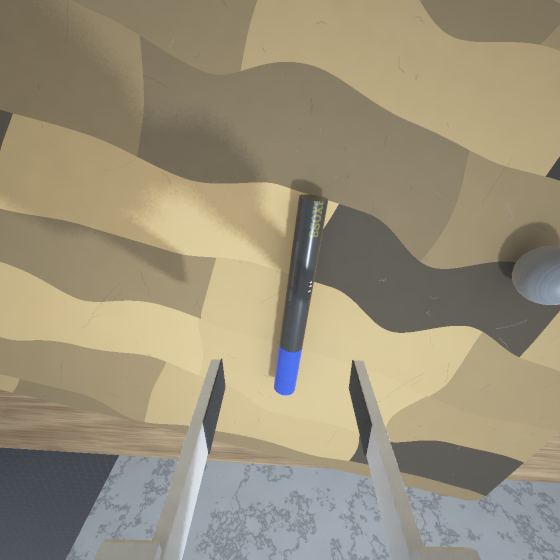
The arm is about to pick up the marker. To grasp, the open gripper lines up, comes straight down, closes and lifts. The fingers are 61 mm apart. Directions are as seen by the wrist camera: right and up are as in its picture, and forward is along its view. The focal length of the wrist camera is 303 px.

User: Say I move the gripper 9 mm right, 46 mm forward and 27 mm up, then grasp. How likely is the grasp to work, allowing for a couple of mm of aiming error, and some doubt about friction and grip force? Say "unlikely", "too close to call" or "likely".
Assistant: too close to call

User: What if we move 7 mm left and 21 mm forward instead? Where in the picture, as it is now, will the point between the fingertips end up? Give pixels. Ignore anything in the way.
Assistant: [273, 362]

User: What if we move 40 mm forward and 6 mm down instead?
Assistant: [285, 362]

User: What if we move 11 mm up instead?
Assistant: [286, 350]

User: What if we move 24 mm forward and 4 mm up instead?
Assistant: [285, 354]

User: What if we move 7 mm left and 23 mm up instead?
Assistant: [273, 325]

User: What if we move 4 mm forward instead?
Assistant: [286, 371]

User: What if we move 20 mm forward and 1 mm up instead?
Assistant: [286, 360]
